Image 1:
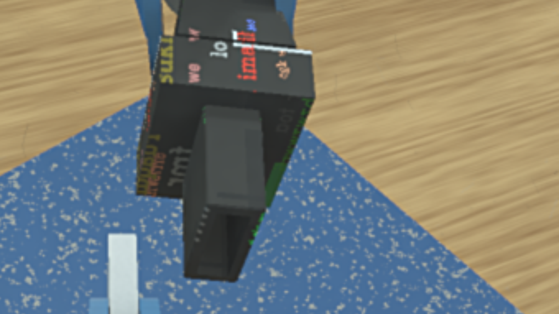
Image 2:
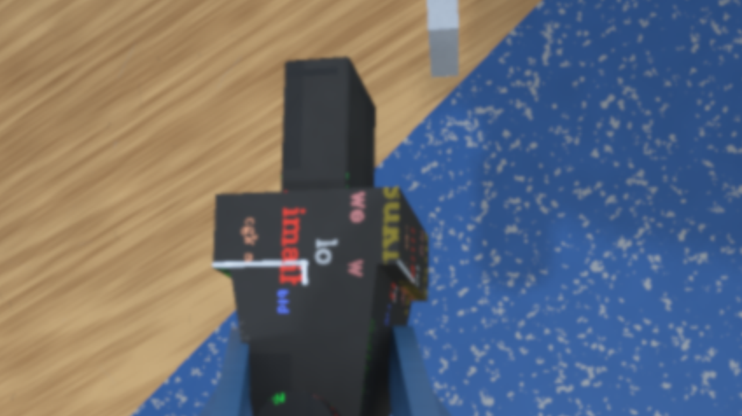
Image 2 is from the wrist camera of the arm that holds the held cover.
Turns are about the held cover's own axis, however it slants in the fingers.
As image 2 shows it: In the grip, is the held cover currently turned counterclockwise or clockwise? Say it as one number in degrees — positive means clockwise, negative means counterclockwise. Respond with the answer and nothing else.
-13
